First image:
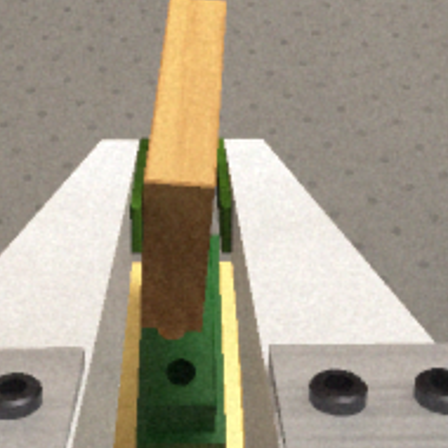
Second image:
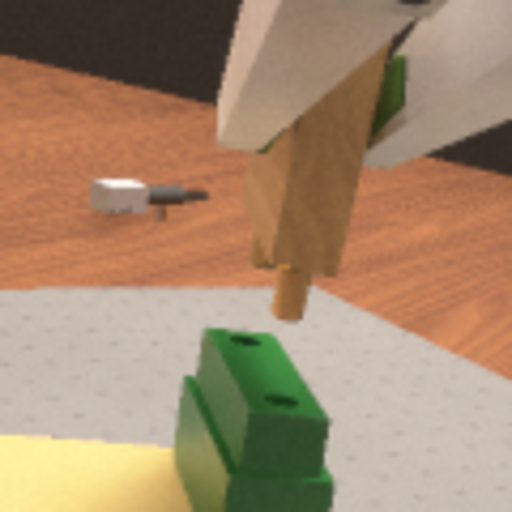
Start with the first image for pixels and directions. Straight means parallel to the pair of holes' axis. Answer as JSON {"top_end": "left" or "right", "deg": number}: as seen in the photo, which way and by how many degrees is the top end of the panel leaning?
{"top_end": "right", "deg": 3}
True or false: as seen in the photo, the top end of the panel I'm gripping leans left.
False
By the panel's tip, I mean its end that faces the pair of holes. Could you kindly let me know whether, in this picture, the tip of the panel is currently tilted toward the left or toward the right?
The tip is tilted toward the left.
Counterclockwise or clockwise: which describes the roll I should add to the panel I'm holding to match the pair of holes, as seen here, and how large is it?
Counterclockwise, 4°.
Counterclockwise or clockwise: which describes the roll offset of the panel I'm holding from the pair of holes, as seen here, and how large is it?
Clockwise, 4°.
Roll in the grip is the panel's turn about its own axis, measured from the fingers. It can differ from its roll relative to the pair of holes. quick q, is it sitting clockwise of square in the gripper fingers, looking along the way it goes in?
yes
